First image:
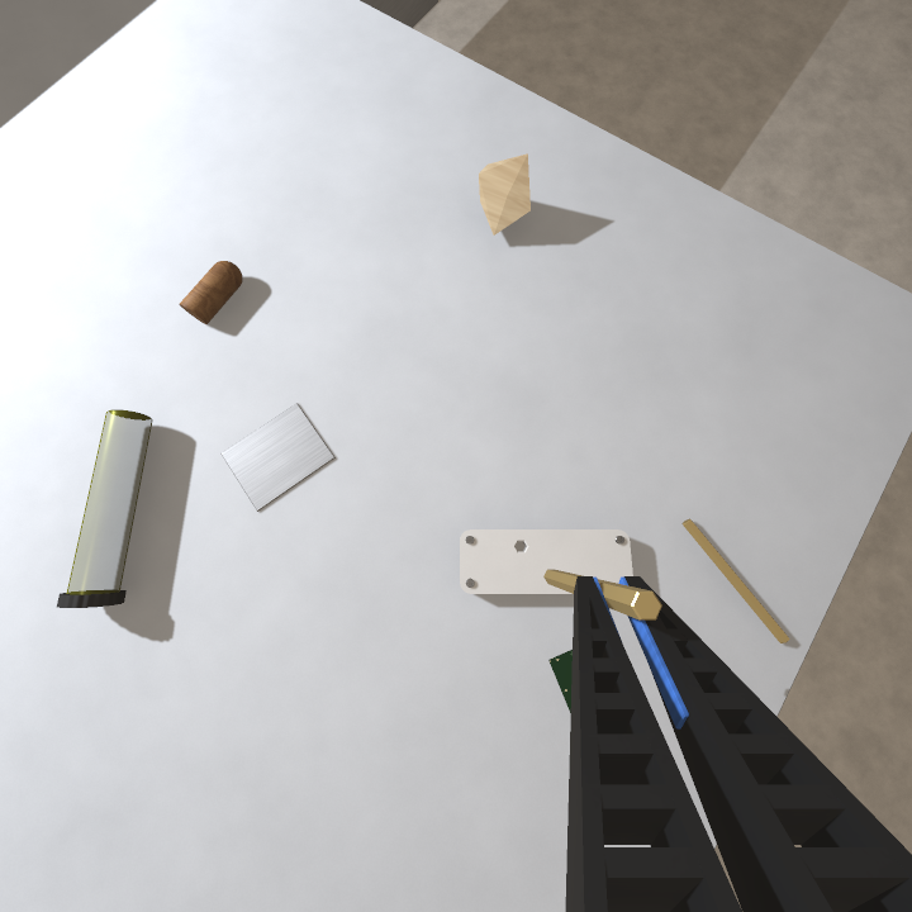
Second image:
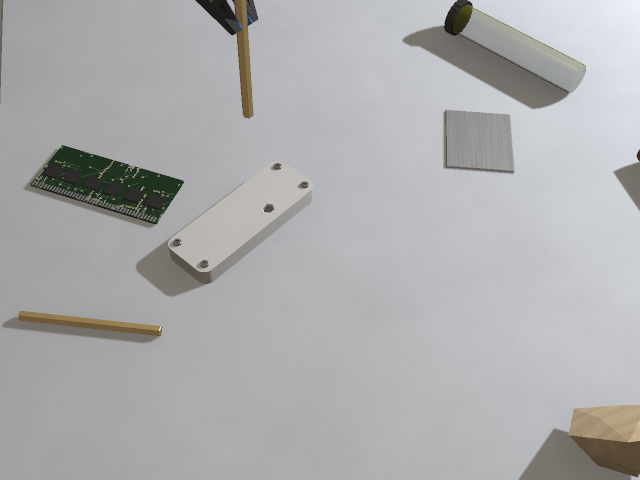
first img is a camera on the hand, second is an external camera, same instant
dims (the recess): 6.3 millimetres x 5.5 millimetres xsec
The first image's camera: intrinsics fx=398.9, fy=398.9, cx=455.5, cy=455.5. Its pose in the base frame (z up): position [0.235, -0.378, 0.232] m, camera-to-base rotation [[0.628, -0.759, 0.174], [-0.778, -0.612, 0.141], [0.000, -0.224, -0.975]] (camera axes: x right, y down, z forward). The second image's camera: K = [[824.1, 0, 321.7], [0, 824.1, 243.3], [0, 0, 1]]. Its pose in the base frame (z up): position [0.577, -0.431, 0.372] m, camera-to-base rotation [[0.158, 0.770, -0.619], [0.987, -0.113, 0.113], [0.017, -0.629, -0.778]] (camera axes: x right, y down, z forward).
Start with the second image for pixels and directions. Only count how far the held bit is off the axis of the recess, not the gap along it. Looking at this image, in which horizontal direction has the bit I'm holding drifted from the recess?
To the left.
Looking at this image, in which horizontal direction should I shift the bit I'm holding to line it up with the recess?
To the right.
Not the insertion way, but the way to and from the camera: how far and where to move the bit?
8.0 mm closer to the camera
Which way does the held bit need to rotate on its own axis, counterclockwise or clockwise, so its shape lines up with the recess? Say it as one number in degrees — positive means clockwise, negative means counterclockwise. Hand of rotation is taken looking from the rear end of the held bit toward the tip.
0
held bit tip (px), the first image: [551, 576]
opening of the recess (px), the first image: [521, 546]
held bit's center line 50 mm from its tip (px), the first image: [597, 590]
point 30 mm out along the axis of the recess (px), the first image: [531, 546]
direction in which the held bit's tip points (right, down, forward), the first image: [0.00, 0.22, 0.97]
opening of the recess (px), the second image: [267, 208]
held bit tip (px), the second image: [248, 115]
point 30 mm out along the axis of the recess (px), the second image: [266, 172]
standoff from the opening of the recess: 65.5 mm
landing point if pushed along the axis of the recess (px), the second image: [254, 198]
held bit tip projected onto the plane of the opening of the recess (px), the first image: [522, 567]
